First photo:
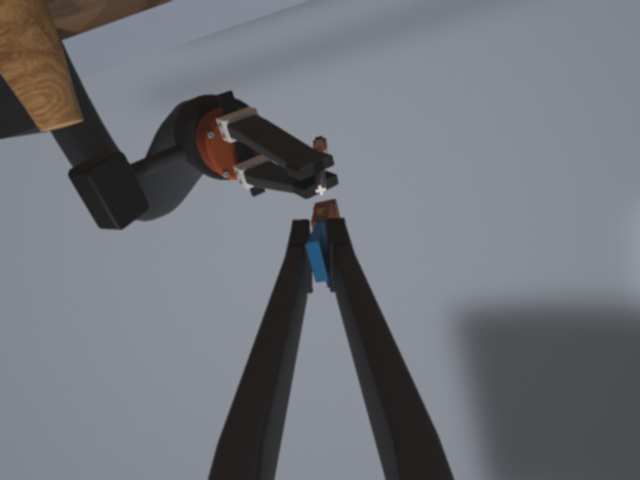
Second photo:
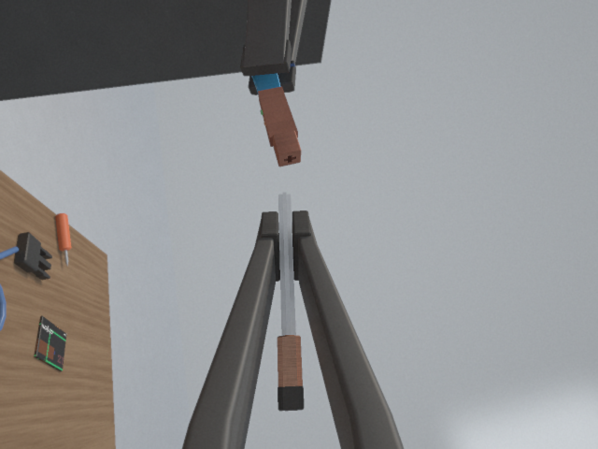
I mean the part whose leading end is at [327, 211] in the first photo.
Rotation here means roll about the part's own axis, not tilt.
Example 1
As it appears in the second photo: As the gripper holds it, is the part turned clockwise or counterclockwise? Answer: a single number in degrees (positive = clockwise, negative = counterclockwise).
11
